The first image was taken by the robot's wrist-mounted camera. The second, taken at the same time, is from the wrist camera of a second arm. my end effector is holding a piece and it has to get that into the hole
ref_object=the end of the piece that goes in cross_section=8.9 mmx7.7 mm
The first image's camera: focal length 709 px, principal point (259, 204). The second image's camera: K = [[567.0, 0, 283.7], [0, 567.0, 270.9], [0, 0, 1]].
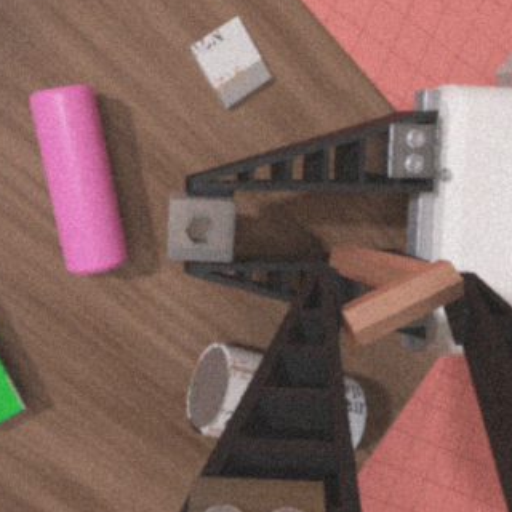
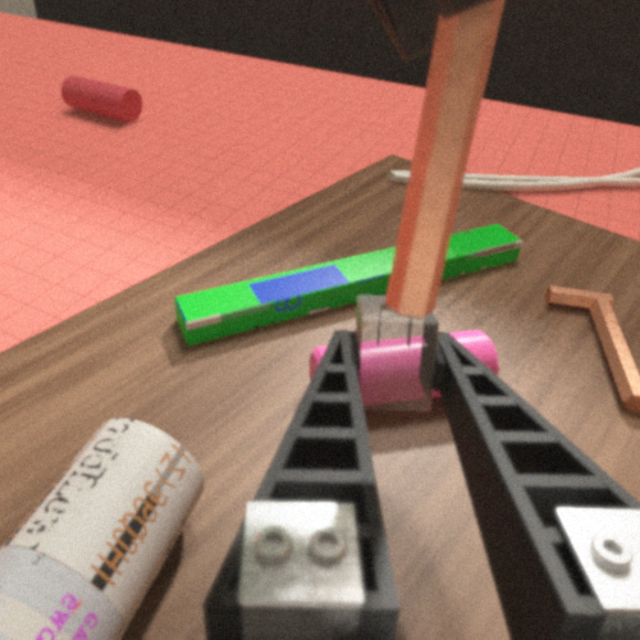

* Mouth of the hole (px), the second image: (396, 307)

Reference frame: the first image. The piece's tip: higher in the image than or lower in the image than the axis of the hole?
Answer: Lower
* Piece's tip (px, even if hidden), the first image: (342, 259)

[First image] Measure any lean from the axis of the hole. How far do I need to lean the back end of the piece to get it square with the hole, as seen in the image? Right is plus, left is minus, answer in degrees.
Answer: -5.7°
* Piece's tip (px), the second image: (408, 309)
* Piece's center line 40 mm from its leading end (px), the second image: (456, 79)

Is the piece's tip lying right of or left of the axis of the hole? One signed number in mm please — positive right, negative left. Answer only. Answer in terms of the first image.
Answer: +39.5

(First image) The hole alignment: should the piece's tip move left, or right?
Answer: Left
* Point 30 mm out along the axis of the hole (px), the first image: (204, 247)
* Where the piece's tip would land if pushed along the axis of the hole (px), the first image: (332, 250)
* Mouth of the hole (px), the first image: (200, 230)

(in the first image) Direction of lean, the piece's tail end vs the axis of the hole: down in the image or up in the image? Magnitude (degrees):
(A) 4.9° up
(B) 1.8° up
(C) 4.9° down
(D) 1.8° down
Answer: A

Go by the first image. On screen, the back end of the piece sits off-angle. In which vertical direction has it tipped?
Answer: Up
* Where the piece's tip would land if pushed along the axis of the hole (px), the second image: (402, 379)
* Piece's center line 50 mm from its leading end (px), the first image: (418, 281)
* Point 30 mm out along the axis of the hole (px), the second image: (405, 191)

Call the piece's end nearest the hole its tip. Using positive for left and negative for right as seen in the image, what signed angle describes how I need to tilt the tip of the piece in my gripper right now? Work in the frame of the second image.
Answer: -6.1°

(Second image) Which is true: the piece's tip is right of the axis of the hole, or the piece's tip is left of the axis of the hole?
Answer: Right

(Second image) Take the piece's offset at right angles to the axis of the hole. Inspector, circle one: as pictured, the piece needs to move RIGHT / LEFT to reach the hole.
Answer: Left
